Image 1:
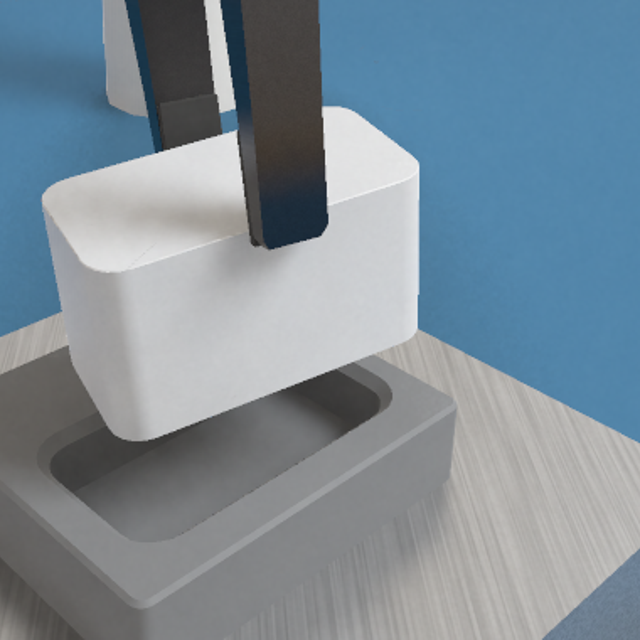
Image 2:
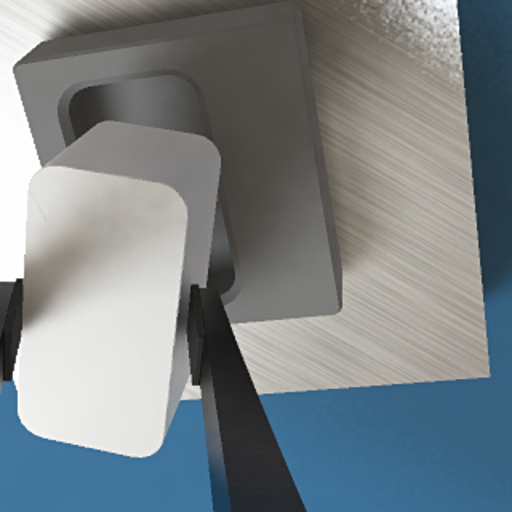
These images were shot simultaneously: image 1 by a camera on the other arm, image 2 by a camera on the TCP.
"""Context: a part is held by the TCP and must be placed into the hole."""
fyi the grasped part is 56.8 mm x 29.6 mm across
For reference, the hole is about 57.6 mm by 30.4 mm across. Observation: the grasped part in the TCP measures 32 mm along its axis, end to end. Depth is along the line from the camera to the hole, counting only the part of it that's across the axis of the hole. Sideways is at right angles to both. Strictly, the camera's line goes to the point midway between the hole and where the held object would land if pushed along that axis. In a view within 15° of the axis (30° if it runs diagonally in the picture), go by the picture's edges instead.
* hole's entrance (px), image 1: (222, 421)
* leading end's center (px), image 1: (246, 340)
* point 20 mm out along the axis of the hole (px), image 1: (222, 324)
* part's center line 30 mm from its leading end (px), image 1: (233, 192)
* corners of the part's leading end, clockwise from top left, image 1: (62, 347), (345, 250), (430, 332), (121, 452)
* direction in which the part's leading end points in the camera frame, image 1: [0.04, 0.86, 0.51]
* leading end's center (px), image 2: (143, 250)
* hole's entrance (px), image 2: (152, 199)
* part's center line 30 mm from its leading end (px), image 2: (101, 312)
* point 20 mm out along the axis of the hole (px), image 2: (133, 241)
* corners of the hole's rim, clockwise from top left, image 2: (59, 93), (190, 73), (238, 298), (119, 309)
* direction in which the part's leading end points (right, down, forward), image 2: [0.17, -0.28, 0.94]
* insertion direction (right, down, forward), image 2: [0.13, -0.40, 0.91]
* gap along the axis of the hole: 14.7 mm
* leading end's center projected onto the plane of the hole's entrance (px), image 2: (156, 219)
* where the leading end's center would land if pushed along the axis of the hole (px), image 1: (245, 410)
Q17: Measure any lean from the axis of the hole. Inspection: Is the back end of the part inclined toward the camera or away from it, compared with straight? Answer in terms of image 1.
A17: The back end is inclined 5.7° toward the camera.
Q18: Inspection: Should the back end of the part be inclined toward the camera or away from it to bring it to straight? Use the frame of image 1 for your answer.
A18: The back end should be inclined 5.7° away from the camera.
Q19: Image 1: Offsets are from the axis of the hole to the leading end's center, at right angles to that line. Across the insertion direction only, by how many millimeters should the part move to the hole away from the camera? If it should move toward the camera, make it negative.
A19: -3.4 mm
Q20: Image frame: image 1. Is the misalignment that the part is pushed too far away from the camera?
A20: Yes
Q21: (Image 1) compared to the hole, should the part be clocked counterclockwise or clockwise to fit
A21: counterclockwise
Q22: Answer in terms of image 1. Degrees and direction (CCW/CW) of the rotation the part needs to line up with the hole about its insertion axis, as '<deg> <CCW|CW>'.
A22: 16.7 CCW
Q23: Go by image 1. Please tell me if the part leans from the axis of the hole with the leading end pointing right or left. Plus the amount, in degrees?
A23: right, 4.3°
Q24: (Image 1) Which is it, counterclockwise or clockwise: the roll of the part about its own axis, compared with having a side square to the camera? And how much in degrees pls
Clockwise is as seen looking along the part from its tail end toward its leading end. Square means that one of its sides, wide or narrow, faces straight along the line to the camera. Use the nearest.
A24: counterclockwise, 22.5°
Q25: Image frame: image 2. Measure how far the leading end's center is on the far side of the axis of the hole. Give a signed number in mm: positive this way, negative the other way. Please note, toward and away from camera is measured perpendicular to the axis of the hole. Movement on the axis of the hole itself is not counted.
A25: 4.5
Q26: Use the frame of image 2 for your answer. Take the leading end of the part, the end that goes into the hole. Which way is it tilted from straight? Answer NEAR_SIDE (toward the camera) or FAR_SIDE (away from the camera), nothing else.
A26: FAR_SIDE
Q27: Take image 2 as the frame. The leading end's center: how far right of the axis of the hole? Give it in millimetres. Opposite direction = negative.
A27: 2.8
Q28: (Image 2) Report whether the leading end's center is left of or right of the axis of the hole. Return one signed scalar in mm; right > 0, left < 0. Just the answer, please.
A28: 2.8
